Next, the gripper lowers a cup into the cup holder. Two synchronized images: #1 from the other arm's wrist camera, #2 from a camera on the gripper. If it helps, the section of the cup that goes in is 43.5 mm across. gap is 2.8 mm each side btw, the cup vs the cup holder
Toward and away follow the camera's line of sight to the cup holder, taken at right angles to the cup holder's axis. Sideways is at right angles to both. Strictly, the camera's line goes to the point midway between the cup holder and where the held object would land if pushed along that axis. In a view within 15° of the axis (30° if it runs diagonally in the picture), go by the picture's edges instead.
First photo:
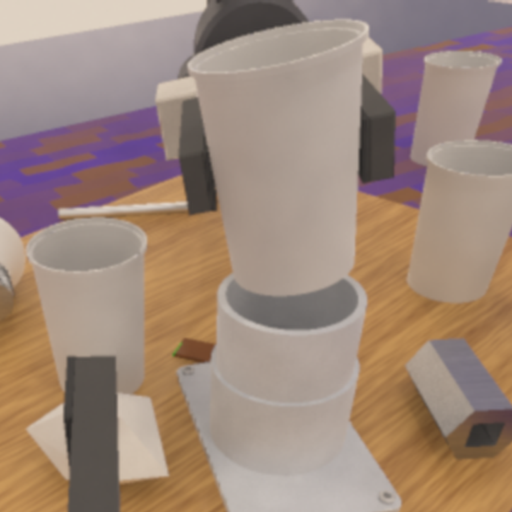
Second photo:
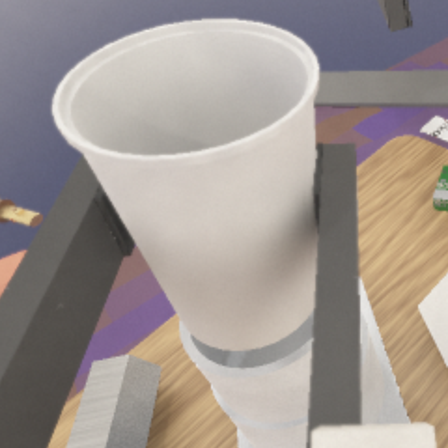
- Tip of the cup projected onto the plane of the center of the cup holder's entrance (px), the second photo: (261, 305)
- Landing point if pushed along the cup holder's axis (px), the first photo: (289, 290)
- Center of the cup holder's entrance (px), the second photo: (262, 297)
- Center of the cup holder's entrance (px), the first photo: (290, 294)
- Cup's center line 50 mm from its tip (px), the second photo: (215, 162)
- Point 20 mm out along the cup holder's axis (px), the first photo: (296, 245)
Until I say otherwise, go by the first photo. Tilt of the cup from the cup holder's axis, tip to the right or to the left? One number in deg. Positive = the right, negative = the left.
9.5
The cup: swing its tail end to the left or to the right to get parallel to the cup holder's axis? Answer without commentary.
Right
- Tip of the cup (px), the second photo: (250, 285)
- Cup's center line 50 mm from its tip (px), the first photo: (281, 126)
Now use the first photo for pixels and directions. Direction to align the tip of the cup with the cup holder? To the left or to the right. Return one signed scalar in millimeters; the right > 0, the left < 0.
0.6
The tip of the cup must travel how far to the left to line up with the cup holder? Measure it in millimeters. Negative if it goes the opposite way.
-0.6
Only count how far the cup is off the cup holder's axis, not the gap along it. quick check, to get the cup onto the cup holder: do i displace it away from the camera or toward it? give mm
toward the camera, 3.0 mm
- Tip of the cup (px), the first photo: (292, 265)
